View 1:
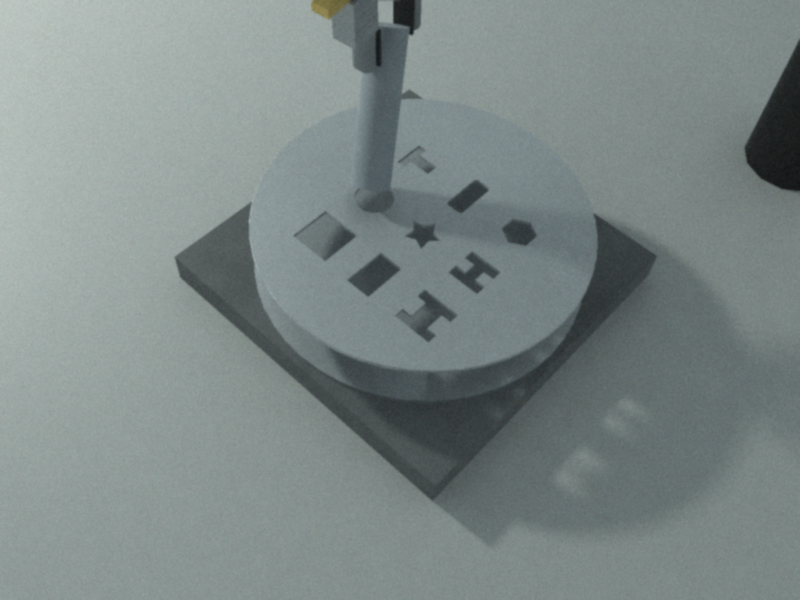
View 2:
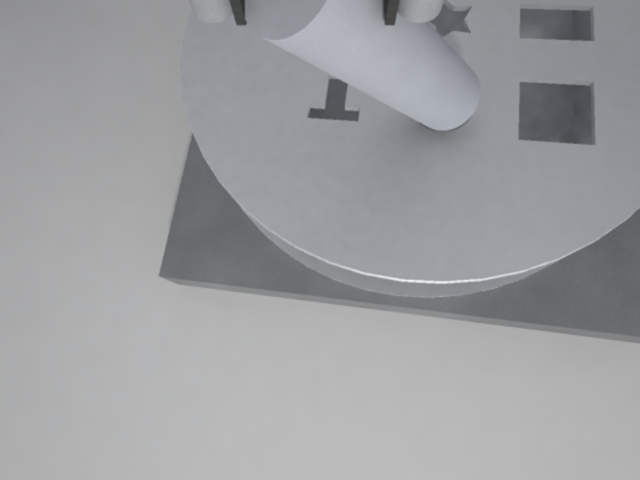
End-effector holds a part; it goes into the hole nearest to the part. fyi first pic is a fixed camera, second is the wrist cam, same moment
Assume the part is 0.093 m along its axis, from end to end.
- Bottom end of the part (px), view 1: [370, 185]
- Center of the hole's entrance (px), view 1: [374, 197]
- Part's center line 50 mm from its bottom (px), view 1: [379, 101]
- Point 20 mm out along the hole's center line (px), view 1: [375, 175]
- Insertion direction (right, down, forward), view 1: [-0.05, 0.56, 0.83]
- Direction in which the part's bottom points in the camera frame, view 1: [-0.12, 0.91, 0.39]
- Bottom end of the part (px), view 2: [446, 97]
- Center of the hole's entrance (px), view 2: [442, 103]
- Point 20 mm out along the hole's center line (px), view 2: [451, 70]
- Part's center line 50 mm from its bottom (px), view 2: [386, 50]
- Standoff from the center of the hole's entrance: 0.009 m
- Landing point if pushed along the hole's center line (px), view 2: [442, 110]
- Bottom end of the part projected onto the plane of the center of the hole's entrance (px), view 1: [370, 195]
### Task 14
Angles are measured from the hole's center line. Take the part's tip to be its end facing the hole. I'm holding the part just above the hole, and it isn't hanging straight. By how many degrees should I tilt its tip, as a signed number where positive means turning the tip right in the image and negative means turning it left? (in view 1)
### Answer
4°
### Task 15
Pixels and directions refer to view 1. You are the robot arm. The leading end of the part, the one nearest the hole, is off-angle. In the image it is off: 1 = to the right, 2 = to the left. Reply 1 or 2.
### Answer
2
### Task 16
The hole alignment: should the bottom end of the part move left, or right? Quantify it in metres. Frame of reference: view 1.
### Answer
Right, 0.003 m
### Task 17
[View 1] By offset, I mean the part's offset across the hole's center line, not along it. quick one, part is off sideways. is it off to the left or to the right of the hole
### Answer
to the left
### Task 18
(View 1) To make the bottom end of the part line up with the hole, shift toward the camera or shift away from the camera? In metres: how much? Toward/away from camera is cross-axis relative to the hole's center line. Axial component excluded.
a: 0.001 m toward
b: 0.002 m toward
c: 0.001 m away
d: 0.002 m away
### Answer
b
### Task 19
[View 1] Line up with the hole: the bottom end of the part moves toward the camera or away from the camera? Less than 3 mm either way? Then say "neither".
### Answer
neither
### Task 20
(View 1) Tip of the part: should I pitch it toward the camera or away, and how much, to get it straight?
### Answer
Away, 32°
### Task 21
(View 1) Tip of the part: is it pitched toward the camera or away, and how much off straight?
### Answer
Toward, 32°
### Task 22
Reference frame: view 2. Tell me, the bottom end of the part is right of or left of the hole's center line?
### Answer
Right
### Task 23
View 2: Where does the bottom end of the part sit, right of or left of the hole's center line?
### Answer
Right
